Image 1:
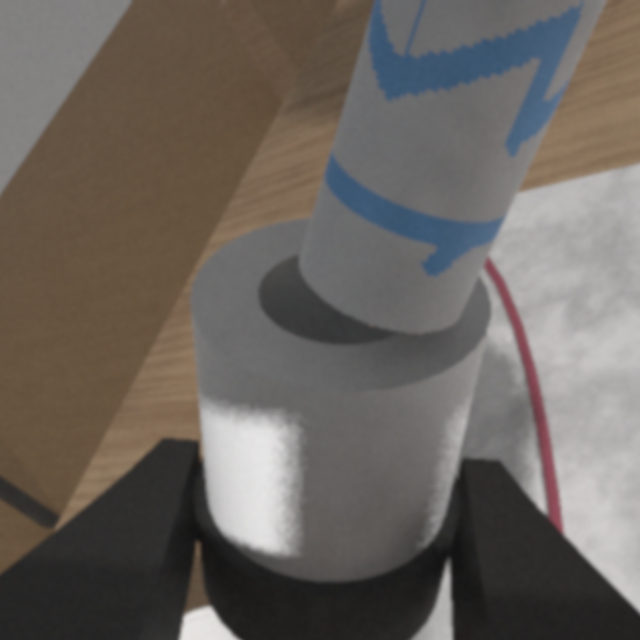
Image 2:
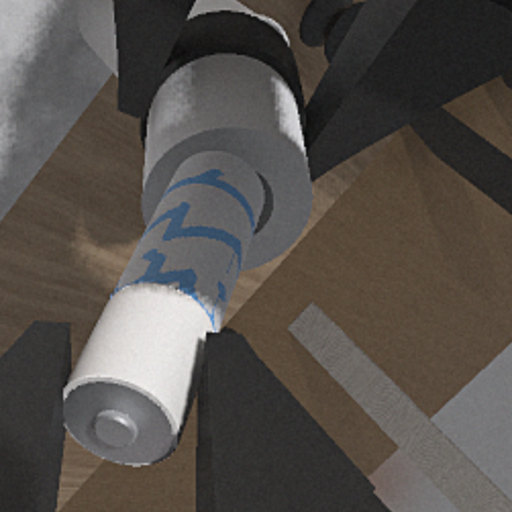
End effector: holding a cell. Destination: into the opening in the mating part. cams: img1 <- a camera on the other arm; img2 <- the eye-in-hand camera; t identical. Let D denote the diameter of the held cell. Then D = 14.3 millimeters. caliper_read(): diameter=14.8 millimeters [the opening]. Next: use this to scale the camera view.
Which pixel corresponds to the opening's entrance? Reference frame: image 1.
(340, 293)
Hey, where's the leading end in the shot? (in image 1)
(379, 286)
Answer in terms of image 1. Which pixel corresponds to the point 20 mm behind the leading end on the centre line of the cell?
(475, 31)
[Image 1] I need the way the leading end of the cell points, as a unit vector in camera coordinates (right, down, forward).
[-0.25, 0.70, 0.67]
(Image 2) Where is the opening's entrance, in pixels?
(226, 205)
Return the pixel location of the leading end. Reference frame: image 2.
(217, 192)
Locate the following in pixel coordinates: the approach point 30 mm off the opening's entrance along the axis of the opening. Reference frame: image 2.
(233, 331)
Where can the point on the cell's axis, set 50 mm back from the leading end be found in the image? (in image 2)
(117, 424)
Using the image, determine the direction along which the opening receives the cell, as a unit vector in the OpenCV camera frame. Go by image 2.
[0.06, -0.71, 0.70]
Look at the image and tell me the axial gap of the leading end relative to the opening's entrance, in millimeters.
3.3 mm
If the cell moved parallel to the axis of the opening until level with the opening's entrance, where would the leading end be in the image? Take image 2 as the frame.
(217, 181)
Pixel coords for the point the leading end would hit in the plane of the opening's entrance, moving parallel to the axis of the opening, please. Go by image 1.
(376, 318)
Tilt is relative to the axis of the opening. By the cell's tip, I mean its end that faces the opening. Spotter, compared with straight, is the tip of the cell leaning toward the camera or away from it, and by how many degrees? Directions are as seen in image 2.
Away from the camera, 2.4°
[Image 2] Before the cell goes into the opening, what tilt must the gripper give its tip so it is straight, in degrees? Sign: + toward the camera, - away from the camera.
+2.4°
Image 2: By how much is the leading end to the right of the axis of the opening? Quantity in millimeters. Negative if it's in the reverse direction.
-1.2
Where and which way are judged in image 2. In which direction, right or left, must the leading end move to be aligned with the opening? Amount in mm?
Right, 1.2 mm
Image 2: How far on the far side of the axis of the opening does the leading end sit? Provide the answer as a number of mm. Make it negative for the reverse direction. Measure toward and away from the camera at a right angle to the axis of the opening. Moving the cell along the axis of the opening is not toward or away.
-4.6
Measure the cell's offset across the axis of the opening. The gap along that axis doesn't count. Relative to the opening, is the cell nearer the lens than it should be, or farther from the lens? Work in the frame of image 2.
Nearer
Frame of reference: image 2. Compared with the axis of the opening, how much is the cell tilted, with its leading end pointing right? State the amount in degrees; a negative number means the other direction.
14.2
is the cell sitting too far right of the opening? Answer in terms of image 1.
yes
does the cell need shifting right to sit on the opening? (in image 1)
no
